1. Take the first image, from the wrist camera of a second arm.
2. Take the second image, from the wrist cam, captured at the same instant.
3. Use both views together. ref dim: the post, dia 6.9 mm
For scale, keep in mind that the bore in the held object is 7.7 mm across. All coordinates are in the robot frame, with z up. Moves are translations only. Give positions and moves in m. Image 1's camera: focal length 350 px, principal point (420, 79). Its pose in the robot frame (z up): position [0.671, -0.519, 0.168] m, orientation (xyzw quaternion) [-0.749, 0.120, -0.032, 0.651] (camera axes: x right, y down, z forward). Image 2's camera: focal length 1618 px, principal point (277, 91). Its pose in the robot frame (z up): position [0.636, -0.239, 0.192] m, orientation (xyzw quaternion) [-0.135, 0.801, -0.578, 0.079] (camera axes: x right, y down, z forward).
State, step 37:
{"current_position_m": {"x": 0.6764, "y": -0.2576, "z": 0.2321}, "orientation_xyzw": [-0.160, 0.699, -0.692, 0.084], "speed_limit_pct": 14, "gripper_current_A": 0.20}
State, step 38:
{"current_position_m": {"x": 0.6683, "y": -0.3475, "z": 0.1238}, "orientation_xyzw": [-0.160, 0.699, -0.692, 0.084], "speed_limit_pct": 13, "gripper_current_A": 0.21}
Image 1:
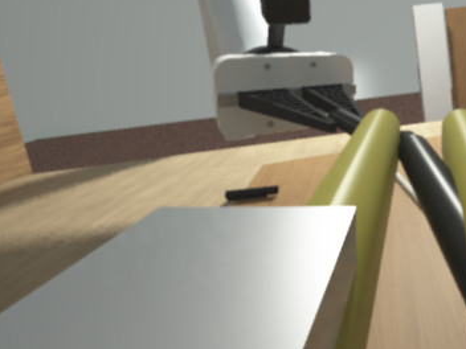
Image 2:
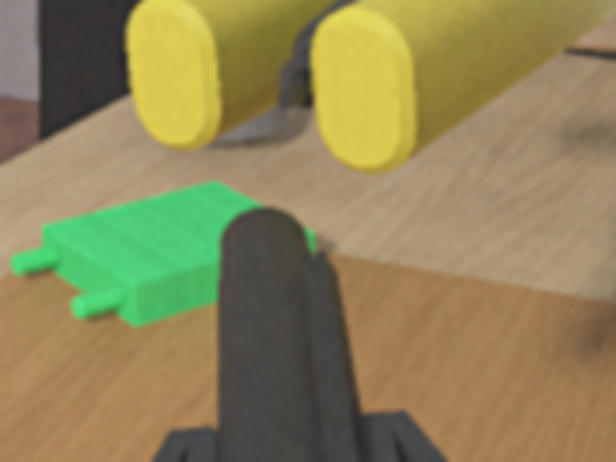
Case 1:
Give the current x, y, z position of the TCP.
{"x": 0.6683, "y": -0.3475, "z": 0.1238}

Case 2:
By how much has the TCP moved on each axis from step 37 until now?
{"x": -0.0081, "y": -0.0899, "z": -0.1083}

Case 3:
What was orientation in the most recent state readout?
[-0.160, 0.699, -0.692, 0.084]

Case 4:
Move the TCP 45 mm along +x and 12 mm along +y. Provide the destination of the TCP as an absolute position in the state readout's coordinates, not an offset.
{"x": 0.7133, "y": -0.3355, "z": 0.1238}

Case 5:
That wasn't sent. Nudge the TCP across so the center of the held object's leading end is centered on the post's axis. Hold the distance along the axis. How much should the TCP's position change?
{"x": 0.0041, "y": -0.0001, "z": 0.0096}
